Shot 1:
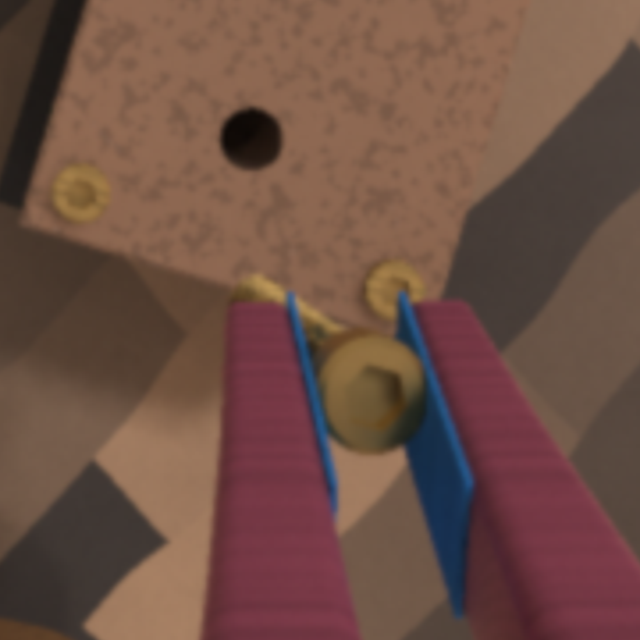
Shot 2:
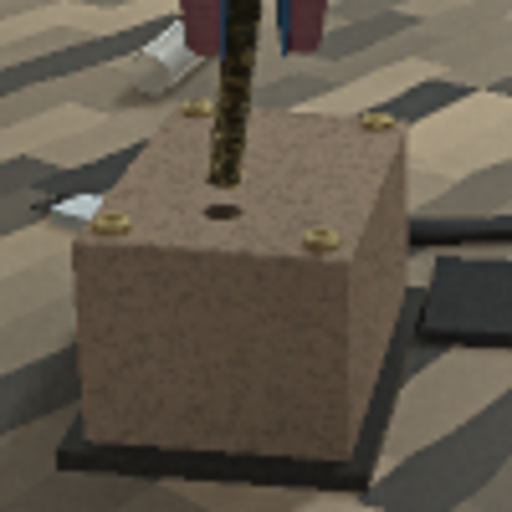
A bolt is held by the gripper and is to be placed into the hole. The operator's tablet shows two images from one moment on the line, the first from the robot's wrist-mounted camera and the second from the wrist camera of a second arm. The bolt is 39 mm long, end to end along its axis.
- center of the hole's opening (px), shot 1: (251, 139)
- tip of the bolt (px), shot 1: (256, 304)
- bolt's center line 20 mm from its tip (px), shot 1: (309, 345)
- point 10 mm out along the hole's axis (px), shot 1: (260, 149)
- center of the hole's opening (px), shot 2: (222, 212)
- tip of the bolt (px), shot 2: (223, 183)
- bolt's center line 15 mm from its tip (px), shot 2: (233, 96)
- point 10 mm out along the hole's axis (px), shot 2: (220, 158)
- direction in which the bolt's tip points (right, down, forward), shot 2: [-0.19, 0.90, 0.40]
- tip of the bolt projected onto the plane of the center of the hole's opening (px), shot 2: (225, 248)
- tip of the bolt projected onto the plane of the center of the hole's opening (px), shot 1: (245, 282)

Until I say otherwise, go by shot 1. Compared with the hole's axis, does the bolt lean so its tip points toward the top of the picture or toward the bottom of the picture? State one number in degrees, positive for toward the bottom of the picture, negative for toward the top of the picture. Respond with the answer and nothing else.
1

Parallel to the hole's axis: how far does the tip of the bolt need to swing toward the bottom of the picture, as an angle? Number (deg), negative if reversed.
-1

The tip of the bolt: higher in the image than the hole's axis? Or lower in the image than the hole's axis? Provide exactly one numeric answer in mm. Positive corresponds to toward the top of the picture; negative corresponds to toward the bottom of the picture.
-15.6

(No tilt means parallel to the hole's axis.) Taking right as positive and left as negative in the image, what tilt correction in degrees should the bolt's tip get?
8°

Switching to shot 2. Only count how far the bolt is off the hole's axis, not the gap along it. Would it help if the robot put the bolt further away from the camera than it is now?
Yes
